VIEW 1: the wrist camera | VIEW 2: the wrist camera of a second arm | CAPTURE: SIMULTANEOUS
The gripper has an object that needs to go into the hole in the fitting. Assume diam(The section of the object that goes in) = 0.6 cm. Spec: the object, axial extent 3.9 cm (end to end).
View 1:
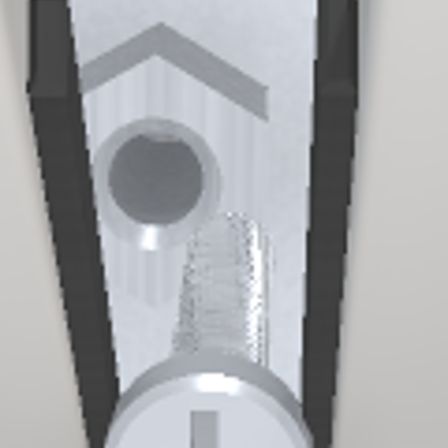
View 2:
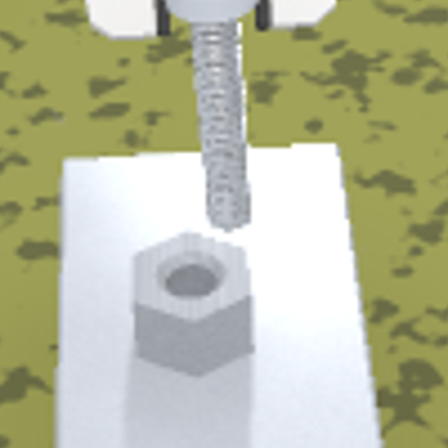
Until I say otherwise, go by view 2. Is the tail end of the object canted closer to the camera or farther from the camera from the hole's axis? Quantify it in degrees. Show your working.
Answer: If it were straight, the object would be seen about 50° from end-on
It's seen about 49° from end-on
Its tail end leans 50 - 49 = 1° closer to the camera, so its leading end points farther from the camera
So: closer, 1°
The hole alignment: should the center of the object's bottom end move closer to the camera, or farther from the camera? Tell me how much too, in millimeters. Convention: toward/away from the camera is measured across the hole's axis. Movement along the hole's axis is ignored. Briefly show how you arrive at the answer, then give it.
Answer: View 2: leading end at [229, 218], hole at [190, 274]
View 1: leading end at [230, 253], hole at [155, 184]
Let g be the gap along the axis, d the offset away from view 2's camera, and s the offset to the right in view 2
s ≈ 5.5 mm
In view 2 it looks 6.9 mm out along the axis: 0.74 g + 0.67 d - 0.01 s = 6.9
In view 1 it looks 3.8 mm out along the axis: 0.27 g - 0.96 d - 0.1 s = 3.8
Solving: g = 10.8 mm, d = -1.5 mm
So: farther, 1.5 mm
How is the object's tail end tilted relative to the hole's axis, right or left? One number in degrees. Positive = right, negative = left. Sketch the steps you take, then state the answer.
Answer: Leading end at [229, 218]
30 mm back along its center line: [215, 30]
If it were straight, that would be at [221, 28]
The difference has a component of 6.5 px left
At about 8.31 px/mm, that's 6.5 / 8.31 = 0.8 mm
Its tail end leans asin(0.8 / 30) = 2° that way, so its leading end points right
So: -2
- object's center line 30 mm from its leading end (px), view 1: [213, 415]
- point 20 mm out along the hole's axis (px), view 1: [144, 270]
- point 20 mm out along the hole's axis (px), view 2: [183, 157]
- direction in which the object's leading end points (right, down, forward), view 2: [0.07, 0.77, 0.63]
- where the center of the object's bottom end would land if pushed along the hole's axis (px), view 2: [232, 280]
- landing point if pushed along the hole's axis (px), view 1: [232, 208]
